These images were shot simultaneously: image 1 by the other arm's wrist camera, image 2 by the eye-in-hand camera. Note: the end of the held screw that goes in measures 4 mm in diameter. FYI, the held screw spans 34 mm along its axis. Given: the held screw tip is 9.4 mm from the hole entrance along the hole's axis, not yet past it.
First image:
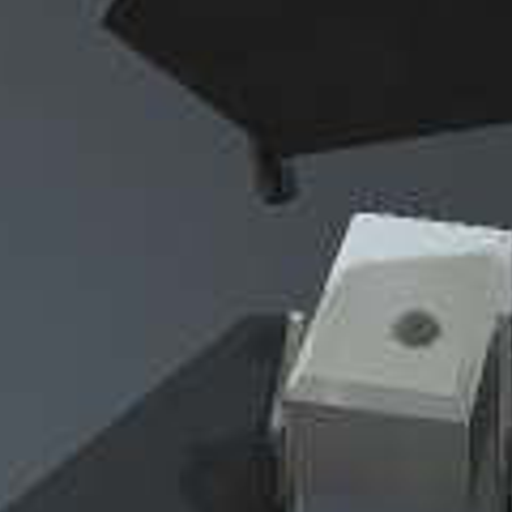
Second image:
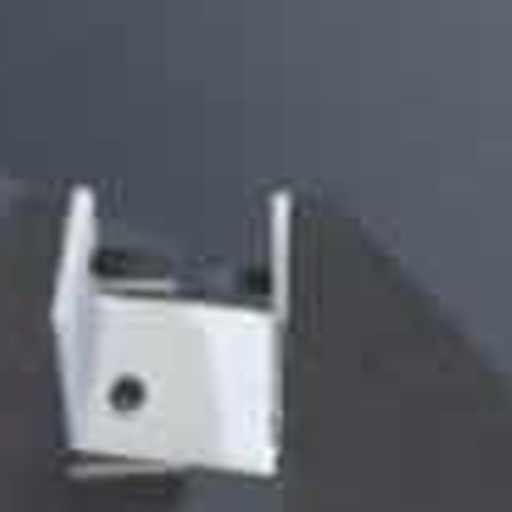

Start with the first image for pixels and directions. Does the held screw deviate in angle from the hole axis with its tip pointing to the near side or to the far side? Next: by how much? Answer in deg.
Unclear from this view: probably between 4° to the near side and 27° to the far side. A closer look or another angle would help.
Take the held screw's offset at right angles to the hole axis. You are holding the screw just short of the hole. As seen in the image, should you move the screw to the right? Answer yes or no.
Yes
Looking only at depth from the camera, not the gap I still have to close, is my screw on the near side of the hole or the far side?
It's on the far side.
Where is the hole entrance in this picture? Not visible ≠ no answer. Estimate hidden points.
[416, 328]
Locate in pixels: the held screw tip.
[278, 192]
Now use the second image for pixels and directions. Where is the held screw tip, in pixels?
[207, 274]
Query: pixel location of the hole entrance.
[126, 395]
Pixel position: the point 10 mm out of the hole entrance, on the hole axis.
[118, 403]
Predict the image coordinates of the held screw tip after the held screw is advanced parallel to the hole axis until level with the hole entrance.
[209, 274]
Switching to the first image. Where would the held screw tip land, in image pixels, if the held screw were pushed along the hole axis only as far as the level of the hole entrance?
[288, 260]
